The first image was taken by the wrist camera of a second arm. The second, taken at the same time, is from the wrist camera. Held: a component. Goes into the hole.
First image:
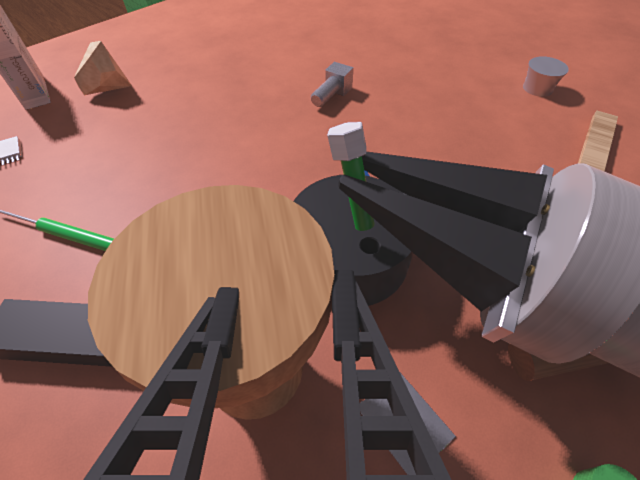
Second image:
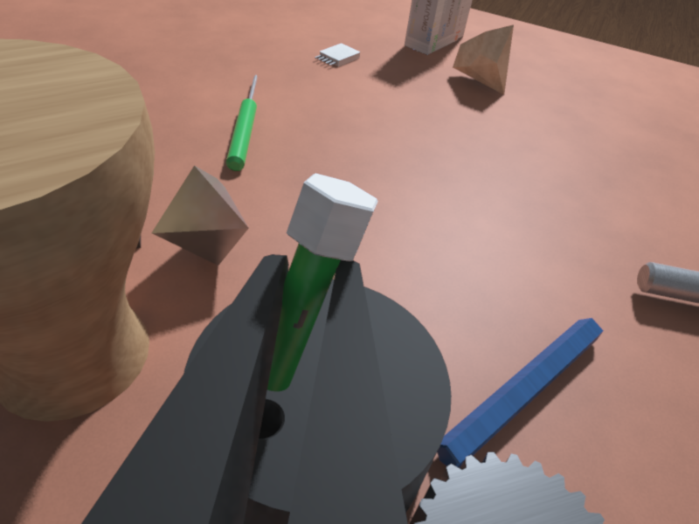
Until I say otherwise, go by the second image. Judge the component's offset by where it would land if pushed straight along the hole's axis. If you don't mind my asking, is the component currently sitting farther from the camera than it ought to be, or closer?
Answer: farther

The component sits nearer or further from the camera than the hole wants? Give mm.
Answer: Further, 4.3 mm.

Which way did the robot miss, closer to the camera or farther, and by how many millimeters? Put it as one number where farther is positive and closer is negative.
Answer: +4.3 mm

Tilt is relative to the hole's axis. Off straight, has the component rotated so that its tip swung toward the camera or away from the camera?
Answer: Toward the camera

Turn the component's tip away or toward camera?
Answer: away

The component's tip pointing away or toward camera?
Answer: toward

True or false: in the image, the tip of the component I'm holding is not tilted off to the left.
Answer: False

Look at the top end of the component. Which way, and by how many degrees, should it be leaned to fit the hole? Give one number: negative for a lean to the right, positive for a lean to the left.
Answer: +18°

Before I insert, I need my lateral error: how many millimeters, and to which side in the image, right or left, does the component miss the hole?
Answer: 2.6 mm, right

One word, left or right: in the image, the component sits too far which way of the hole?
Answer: right

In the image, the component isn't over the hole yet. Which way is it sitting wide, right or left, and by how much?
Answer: Right, 2.6 mm
